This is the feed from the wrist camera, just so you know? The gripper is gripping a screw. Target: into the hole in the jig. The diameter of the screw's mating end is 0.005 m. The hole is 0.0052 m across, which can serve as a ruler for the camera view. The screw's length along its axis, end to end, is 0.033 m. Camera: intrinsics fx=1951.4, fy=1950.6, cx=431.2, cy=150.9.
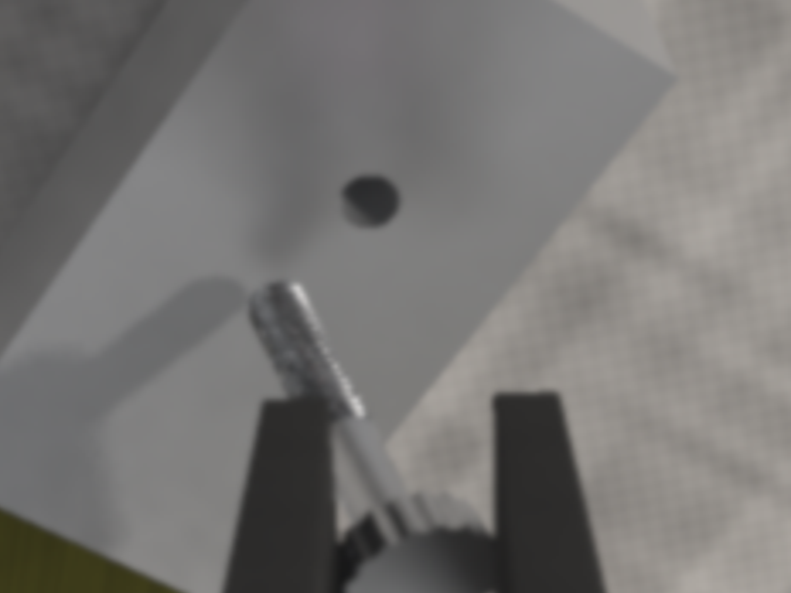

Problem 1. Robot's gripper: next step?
Swing the screw's back end 16.5° left and 8.5° toward the camera, pivoting on its leading end. Move the screw 8.5 mm right and 6.0 mm toward the camera. Then slide it straight in.
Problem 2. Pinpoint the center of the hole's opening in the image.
(369, 202)
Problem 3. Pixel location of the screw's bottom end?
(274, 302)
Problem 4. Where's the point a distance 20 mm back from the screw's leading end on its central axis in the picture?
(357, 463)
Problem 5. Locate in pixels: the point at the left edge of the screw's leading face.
(246, 309)
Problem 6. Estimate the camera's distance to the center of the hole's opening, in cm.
16.3 cm
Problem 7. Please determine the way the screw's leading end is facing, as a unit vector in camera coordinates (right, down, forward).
[-0.37, -0.54, 0.75]
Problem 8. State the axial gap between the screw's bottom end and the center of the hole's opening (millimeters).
4.9 mm
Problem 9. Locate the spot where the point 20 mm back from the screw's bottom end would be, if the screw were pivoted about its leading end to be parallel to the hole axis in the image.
(278, 447)
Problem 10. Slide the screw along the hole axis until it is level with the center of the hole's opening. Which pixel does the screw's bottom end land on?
(273, 271)
